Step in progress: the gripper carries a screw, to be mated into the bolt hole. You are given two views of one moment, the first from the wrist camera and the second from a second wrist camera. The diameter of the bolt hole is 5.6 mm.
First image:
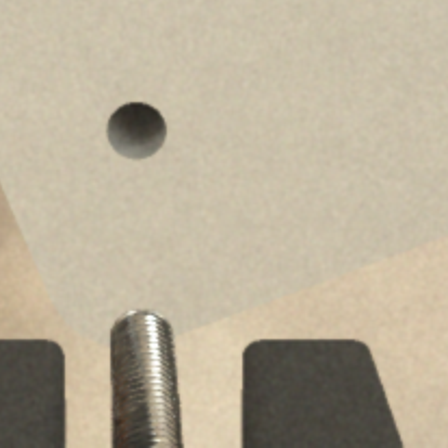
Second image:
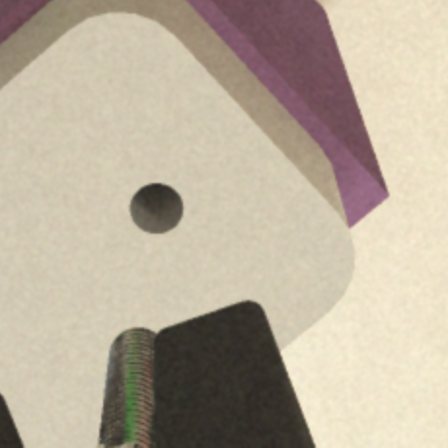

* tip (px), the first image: x=142, y=336
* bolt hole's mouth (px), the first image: x=136, y=130
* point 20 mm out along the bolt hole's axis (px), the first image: x=132, y=211
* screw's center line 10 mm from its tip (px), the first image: x=145, y=399
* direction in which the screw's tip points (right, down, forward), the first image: [-0.04, -0.22, 0.98]
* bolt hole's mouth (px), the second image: x=156, y=208
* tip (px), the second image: x=138, y=353
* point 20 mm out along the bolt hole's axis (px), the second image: x=158, y=285
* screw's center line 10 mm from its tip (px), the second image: x=133, y=406
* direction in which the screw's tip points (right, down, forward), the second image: [0.04, -0.20, 0.98]
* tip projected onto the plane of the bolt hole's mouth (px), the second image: x=138, y=190
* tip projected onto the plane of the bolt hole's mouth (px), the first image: x=147, y=156
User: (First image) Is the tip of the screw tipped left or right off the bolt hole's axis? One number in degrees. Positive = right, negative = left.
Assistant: -2.1
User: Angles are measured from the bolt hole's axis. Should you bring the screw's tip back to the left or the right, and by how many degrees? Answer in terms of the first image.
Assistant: The right, 2.1°
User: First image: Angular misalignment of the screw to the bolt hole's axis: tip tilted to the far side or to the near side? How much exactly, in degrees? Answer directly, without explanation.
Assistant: 0.9 deg to the near side
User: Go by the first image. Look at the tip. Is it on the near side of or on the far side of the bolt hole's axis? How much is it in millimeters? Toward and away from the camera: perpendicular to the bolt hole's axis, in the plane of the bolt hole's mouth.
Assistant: 2.4 mm to the far side
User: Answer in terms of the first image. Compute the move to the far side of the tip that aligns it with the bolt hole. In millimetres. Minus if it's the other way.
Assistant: -2.4
